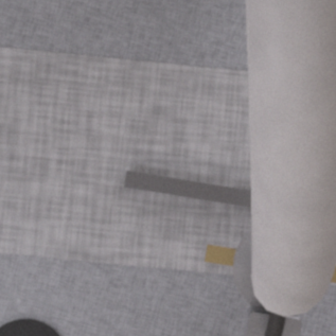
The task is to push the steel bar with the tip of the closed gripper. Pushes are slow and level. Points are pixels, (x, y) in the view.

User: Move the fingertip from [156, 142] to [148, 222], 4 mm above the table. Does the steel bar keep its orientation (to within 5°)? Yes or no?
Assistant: No
